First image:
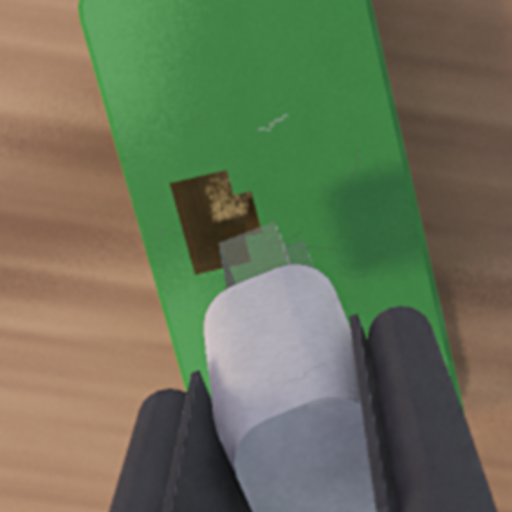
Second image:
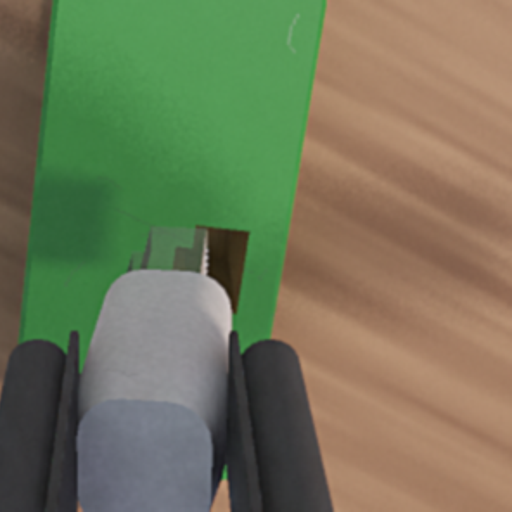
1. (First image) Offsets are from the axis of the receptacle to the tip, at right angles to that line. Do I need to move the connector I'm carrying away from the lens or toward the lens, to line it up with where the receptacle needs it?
I need to move it toward the lens.

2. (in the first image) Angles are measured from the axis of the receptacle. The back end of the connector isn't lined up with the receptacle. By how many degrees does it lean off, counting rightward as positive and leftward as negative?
+7°

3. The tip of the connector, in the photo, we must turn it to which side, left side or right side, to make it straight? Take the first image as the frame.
right

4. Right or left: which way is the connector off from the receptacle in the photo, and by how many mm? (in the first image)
Right, 7 mm

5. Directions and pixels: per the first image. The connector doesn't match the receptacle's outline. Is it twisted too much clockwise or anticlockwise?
anticlockwise

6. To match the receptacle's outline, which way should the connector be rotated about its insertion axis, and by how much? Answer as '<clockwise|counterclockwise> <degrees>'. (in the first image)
clockwise 7

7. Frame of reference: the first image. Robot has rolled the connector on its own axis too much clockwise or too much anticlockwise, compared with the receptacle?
anticlockwise
